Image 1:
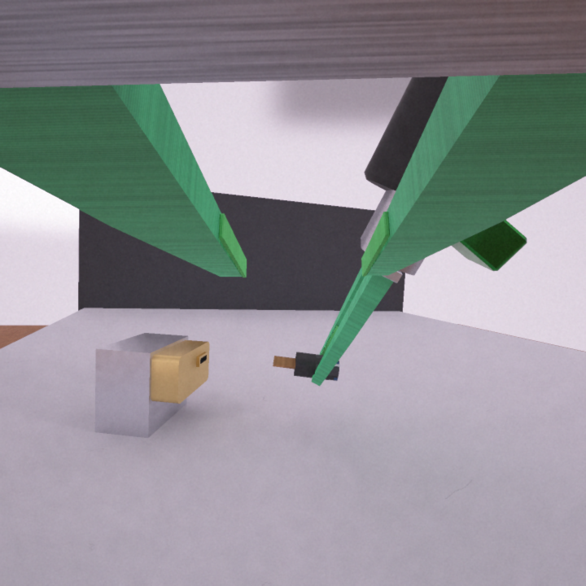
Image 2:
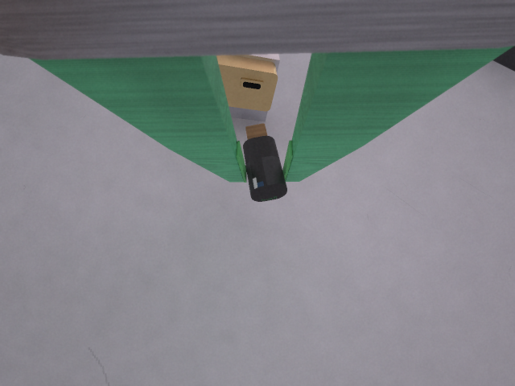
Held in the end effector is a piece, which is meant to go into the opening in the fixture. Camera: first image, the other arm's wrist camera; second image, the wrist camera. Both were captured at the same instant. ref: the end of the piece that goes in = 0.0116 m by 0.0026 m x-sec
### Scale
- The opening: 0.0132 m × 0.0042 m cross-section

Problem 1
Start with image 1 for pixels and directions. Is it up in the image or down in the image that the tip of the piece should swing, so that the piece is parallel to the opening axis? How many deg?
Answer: Down, 3°
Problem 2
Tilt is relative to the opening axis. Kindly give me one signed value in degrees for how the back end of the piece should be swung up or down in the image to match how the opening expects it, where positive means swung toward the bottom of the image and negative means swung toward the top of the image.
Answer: -3°
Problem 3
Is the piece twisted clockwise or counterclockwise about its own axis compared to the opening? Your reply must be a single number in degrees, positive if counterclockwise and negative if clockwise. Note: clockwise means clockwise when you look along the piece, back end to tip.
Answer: 17
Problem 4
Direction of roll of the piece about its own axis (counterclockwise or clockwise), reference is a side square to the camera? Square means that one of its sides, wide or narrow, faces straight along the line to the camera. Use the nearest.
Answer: Counterclockwise
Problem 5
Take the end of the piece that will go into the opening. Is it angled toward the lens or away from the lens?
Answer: Toward the lens
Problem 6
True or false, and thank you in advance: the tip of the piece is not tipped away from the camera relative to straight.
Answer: True
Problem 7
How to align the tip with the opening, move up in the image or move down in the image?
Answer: Down
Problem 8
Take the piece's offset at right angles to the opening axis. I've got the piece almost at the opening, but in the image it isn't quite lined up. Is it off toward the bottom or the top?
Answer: top
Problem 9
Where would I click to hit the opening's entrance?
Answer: (203, 359)
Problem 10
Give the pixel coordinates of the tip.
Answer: (273, 360)
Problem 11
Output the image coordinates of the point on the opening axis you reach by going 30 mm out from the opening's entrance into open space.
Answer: (243, 362)
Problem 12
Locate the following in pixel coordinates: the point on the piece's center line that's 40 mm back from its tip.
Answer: (328, 367)
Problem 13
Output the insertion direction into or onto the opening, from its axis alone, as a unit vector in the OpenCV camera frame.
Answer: [-0.99, -0.06, 0.11]
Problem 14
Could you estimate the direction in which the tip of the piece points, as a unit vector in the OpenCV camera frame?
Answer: [-0.99, -0.13, -0.02]
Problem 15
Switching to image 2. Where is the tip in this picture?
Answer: (255, 126)
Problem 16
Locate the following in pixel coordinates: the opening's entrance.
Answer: (251, 85)
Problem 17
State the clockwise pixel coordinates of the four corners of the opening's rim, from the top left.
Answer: (243, 81), (261, 84), (260, 89), (242, 86)
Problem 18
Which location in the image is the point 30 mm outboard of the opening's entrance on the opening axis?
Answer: (253, 108)
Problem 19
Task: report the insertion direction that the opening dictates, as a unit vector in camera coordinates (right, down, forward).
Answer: [-0.04, -0.79, 0.61]
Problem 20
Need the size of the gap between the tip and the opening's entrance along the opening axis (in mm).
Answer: 53 mm
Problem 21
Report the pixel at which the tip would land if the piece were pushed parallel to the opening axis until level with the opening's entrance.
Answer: (252, 81)
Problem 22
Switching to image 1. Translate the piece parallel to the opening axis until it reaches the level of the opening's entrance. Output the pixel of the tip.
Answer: (203, 355)
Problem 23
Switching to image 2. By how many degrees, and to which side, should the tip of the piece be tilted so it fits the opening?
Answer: 6° to the right
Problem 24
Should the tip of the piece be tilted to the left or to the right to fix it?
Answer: The tip should be tilted to the right.
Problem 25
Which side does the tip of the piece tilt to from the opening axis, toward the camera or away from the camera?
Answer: Toward
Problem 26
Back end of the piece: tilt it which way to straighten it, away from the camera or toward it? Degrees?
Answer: Toward the camera, 6°
